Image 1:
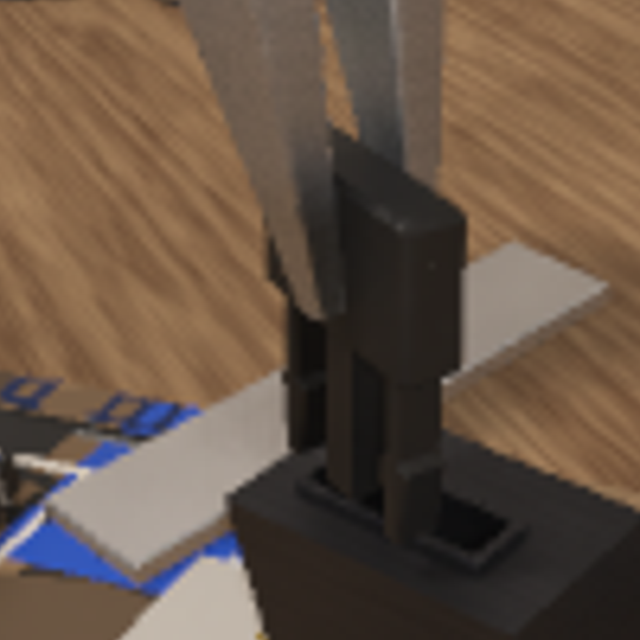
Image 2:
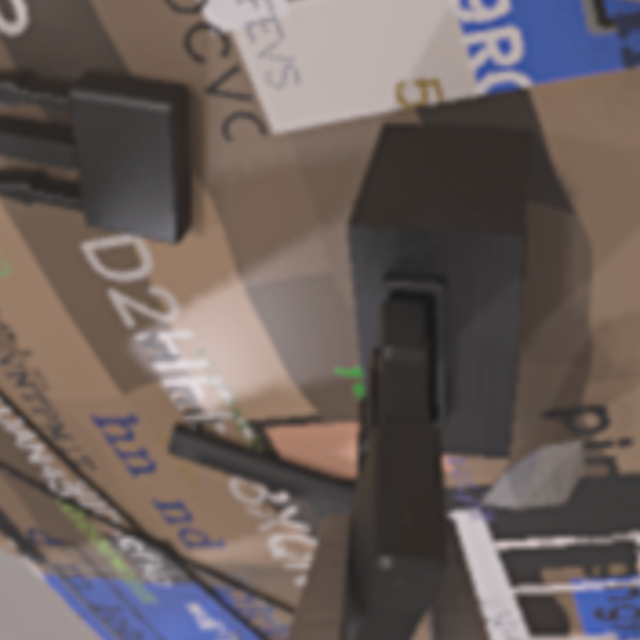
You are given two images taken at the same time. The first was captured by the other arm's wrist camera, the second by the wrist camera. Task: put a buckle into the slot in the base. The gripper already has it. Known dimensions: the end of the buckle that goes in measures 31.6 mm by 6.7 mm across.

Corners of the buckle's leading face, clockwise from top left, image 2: (382, 298), (424, 303), (394, 409), (357, 406)
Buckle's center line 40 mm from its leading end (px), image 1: (360, 221)
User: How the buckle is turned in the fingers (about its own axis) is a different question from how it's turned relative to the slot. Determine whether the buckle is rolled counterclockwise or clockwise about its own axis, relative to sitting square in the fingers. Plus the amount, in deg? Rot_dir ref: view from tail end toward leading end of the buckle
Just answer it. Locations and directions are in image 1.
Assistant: Clockwise, 9.1°
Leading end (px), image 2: (389, 358)
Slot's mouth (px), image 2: (415, 362)
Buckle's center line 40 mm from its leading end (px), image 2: (389, 572)
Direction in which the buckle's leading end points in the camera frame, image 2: [0.00, -0.67, 0.74]
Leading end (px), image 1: (360, 485)
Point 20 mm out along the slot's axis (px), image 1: (380, 381)
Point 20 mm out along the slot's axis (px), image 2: (397, 450)
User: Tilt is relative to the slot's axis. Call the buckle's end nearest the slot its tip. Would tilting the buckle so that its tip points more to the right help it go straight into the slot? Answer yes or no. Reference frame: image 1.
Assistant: yes
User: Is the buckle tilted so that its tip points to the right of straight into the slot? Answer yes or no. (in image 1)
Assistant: no
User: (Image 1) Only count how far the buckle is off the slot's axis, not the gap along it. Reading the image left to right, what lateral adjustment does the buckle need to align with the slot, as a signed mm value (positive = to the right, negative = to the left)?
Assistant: +5.5 mm
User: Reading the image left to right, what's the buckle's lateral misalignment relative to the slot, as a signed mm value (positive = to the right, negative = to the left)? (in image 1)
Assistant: -5.5 mm
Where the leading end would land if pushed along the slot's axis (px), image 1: (365, 505)
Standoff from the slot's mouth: 3.6 mm
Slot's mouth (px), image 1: (407, 499)
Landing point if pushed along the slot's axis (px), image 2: (392, 343)
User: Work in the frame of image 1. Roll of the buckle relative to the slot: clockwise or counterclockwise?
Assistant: Clockwise
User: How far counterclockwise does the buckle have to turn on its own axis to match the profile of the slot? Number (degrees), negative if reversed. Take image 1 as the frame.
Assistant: 12.7
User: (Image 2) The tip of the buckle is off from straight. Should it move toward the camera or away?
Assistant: away
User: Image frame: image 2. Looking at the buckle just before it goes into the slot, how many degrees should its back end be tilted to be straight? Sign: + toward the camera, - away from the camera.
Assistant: +3.5°
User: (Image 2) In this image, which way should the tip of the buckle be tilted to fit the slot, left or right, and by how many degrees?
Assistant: Right, 10.3 degrees
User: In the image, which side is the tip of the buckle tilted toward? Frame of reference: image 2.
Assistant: Left
